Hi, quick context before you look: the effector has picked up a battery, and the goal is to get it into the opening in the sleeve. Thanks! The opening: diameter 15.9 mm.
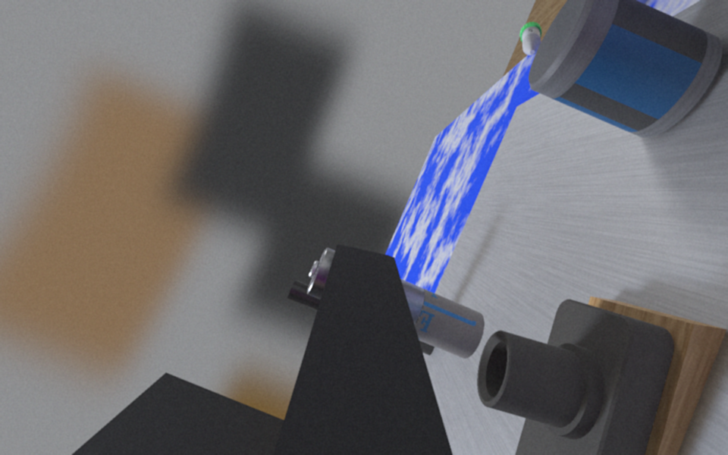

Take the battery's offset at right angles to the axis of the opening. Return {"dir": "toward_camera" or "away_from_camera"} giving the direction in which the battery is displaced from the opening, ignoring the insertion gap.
{"dir": "away_from_camera"}

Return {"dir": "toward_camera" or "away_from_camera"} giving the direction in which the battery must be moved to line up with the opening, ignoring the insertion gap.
{"dir": "toward_camera"}

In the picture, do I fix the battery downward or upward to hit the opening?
Fix it downward in the picture.

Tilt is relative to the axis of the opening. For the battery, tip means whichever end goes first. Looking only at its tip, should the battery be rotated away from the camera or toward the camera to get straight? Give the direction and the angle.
Toward the camera, 5°

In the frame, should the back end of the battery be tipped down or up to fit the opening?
down
